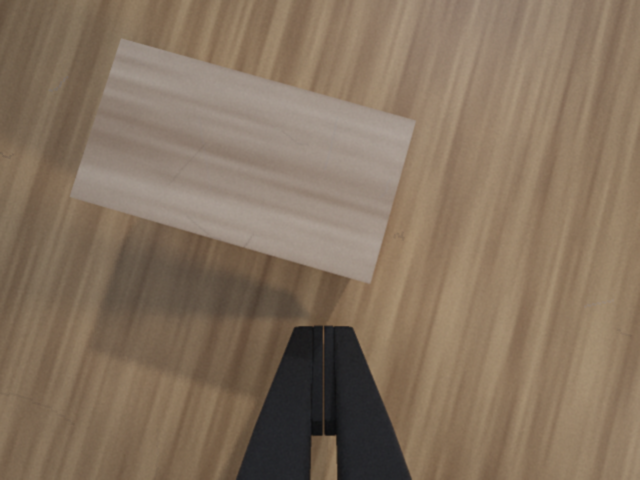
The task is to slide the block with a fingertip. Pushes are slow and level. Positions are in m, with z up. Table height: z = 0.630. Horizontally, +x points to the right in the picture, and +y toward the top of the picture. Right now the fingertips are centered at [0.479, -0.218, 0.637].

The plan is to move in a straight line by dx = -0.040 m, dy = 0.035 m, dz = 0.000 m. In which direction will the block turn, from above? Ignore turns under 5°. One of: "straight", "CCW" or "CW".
CW

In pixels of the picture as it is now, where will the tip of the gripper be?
[174, 200]

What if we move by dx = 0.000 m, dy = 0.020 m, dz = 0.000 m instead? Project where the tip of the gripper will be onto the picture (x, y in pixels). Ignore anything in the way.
[323, 256]

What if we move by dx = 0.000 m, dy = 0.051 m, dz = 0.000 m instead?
[323, 140]

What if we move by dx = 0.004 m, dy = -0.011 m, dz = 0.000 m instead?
[339, 375]
